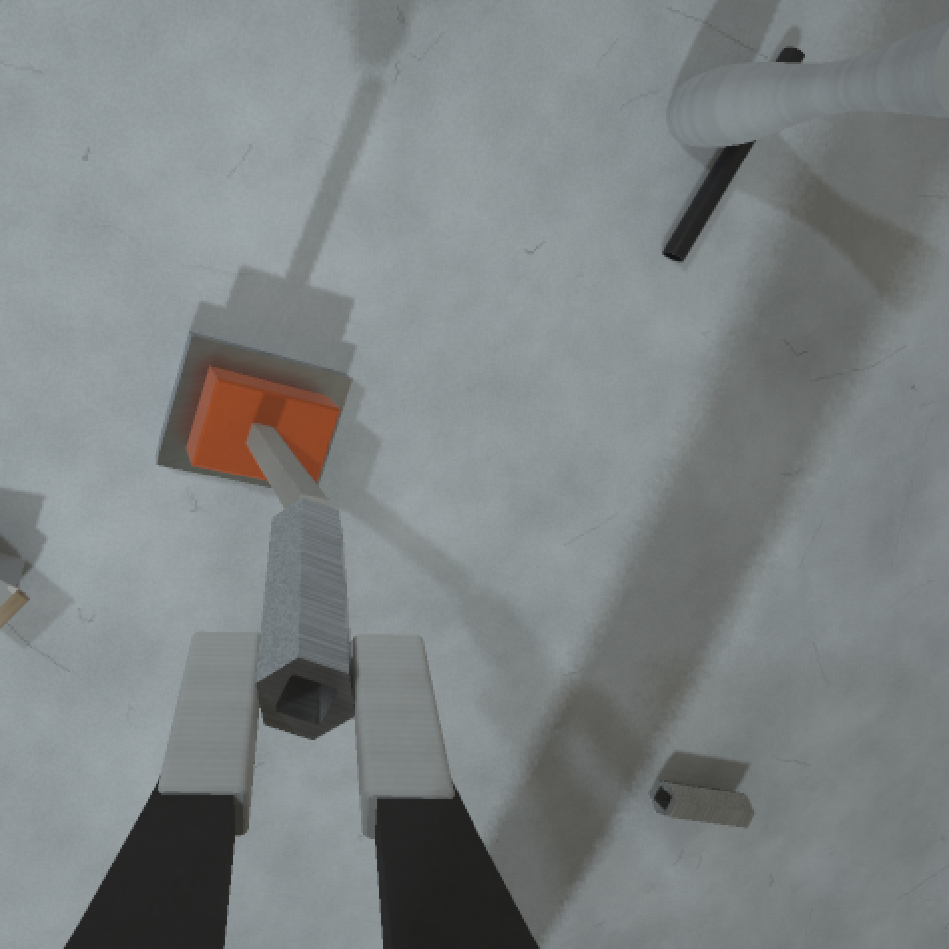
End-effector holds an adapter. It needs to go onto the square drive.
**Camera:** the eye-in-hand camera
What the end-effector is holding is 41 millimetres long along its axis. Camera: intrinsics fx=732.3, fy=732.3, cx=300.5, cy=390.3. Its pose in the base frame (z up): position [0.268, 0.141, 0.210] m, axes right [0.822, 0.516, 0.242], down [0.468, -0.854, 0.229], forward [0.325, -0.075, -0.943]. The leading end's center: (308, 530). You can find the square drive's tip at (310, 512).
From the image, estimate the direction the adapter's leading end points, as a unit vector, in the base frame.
[0.14, 0.25, -0.96]
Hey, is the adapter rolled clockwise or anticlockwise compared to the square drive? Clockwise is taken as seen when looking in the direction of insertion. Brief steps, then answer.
Across its leading end, its midline runs from (274, 518) to (341, 542)
Matched to the square drive, that would run from (273, 520) to (342, 540)
So it's rolled about 4° clockwise
Answer: clockwise
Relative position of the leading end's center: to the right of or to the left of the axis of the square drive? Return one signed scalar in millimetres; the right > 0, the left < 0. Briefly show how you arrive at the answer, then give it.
Leading end at (308, 530), square drive at (310, 512)
Gap along the axis ≈ 9.7 mm
Pushed straight on, it lands at (295, 510)
Its miss has a component of 14.9 px to the left
Scale that way ≈ 4.89 px/mm
Offset = 14.9 / 4.89 = 3.0 mm
Answer: -3.0
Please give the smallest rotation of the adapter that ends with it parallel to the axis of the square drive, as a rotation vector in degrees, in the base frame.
[-15, 8, 0]
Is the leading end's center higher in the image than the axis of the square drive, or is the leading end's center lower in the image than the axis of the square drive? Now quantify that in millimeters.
higher, 0.6 mm
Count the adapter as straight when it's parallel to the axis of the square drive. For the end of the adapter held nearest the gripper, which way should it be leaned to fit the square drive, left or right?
right
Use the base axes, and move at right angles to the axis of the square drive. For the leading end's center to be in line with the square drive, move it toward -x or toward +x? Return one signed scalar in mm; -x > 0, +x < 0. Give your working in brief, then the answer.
Move to the right ≈ 3.1 mm, along [0.85, 0.53, 0.00]
Move toward the bottom of the picture ≈ 0.6 mm, along [0.53, -0.85, 0.00]
x: 3.1 × 0.85 + 0.6 × 0.53 = 3.0 mm
Answer: -3.0
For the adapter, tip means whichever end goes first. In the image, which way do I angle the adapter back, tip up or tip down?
Tip down
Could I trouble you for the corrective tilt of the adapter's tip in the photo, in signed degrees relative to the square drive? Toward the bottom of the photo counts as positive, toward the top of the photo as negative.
+8°
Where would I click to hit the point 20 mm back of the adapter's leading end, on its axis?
(307, 598)
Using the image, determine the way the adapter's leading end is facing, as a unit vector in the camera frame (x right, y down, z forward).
[0.02, -0.37, 0.93]
